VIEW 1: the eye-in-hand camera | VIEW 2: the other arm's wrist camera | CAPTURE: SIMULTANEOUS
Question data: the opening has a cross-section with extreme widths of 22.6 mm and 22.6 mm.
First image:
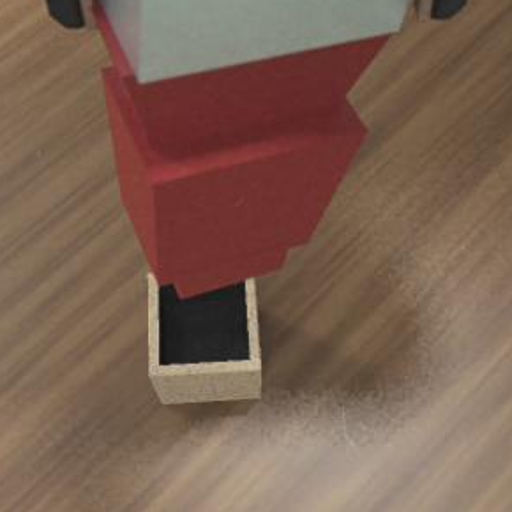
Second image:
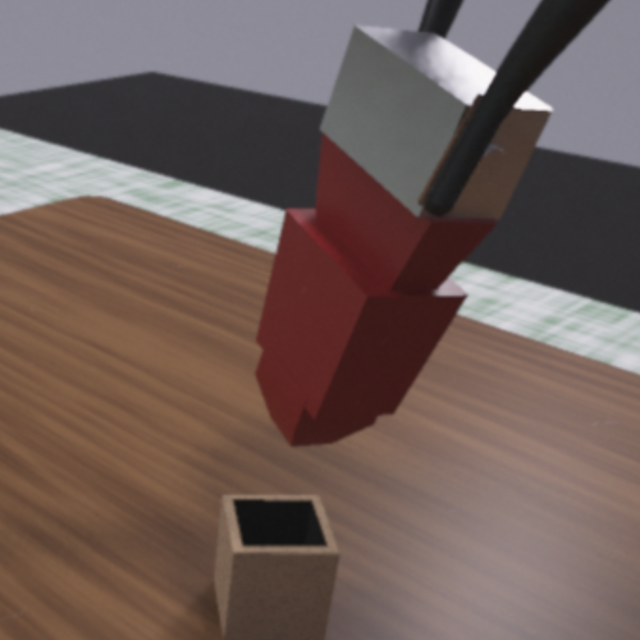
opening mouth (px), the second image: [278, 522]
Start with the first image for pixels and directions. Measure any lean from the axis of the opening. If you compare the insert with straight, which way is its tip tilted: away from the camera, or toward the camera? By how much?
Toward the camera, 9 degrees
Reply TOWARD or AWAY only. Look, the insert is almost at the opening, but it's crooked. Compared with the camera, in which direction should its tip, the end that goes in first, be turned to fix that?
AWAY
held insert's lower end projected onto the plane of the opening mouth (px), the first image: [213, 312]
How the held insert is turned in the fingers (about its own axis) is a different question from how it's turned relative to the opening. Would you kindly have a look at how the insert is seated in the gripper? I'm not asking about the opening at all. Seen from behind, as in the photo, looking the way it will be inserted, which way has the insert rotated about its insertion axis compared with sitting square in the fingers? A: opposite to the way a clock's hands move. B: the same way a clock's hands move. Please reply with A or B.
A
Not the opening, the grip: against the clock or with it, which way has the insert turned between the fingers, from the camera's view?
against
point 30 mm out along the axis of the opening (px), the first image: [195, 275]
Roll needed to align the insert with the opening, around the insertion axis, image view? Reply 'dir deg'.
cw 19
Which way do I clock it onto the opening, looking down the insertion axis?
Clockwise
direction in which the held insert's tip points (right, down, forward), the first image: [-0.13, 0.54, 0.83]
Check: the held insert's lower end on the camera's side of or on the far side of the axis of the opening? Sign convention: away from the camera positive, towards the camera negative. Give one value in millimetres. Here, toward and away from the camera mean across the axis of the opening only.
+1.5
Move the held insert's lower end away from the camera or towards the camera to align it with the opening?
towards
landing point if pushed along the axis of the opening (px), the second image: [286, 528]
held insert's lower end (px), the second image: [300, 430]
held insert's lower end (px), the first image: [207, 266]
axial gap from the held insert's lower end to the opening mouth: 30.2 mm
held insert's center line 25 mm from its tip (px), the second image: [334, 348]
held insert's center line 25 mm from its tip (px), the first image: [218, 196]
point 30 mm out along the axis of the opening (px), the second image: [291, 425]
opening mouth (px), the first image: [203, 319]
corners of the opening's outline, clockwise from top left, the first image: [157, 281], [244, 275], [250, 360], [159, 365]
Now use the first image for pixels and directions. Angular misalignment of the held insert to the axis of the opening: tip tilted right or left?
left
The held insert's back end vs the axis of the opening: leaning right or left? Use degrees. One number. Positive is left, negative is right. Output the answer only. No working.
-9
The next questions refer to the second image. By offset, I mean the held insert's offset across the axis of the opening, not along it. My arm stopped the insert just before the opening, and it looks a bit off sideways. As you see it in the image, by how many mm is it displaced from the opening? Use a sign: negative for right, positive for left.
-2.4 mm
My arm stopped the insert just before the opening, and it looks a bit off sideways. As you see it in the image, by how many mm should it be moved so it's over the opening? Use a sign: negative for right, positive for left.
+2.4 mm
